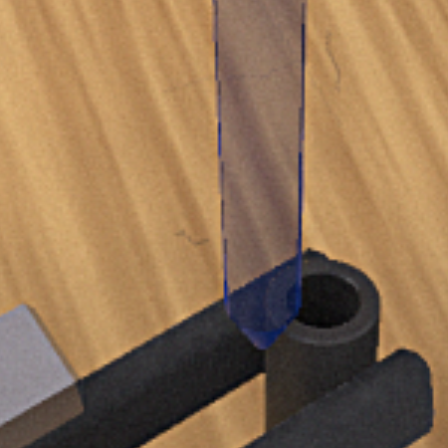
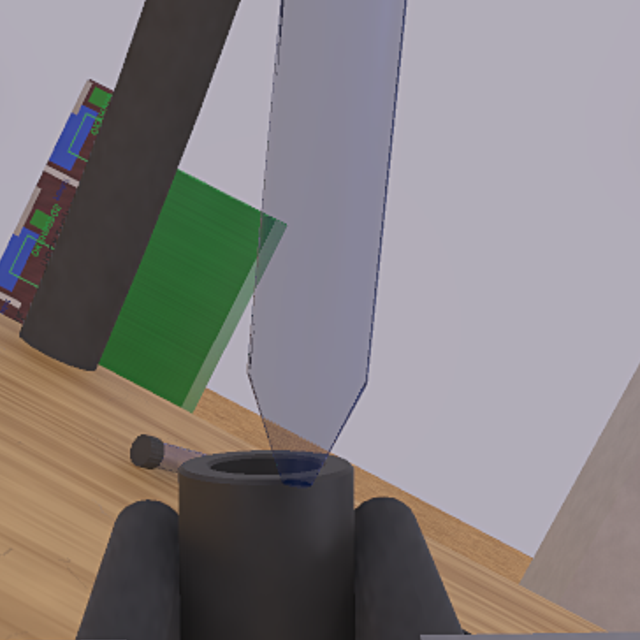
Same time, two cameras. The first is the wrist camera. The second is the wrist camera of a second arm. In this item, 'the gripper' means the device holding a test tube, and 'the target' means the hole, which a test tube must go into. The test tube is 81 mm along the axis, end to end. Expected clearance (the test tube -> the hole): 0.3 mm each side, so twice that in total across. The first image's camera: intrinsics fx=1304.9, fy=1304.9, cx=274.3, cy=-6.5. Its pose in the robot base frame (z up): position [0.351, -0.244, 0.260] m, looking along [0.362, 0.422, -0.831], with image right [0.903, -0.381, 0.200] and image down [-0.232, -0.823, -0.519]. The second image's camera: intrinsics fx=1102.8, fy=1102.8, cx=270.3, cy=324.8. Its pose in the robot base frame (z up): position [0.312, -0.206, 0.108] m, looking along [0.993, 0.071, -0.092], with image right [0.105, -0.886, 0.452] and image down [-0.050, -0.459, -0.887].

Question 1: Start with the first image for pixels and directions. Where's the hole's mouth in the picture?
(322, 298)

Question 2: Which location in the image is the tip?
(262, 341)

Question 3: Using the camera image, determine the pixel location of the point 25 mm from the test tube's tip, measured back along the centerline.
(261, 218)

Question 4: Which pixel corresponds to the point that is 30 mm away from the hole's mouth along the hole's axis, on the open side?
(327, 130)

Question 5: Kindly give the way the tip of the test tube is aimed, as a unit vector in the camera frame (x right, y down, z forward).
[0.00, 0.77, 0.64]

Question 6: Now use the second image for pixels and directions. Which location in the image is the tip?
(296, 483)

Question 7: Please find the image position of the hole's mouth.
(265, 463)

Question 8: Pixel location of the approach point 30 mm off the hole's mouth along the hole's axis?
(262, 138)

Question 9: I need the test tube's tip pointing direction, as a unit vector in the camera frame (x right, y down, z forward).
[-0.09, 0.99, 0.11]

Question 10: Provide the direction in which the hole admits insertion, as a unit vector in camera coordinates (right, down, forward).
[0.01, 1.00, 0.05]

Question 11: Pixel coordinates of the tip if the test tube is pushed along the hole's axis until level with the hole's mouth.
(296, 487)

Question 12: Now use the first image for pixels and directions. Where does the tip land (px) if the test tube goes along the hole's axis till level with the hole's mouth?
(263, 342)

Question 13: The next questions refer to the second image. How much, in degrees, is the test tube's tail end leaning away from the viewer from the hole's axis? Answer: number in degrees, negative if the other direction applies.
-4

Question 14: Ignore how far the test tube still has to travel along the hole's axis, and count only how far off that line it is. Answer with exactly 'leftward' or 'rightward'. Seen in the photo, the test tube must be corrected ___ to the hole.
leftward

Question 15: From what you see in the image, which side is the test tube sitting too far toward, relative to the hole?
The right

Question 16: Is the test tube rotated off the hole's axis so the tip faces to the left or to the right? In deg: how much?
6° left

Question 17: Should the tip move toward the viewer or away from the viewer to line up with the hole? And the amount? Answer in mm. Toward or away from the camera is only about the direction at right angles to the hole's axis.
11 mm away

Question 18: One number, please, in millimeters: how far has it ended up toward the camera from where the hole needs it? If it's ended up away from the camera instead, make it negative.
+11 mm

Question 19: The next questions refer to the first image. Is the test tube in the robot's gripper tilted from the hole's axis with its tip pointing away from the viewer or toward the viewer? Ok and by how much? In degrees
7° away
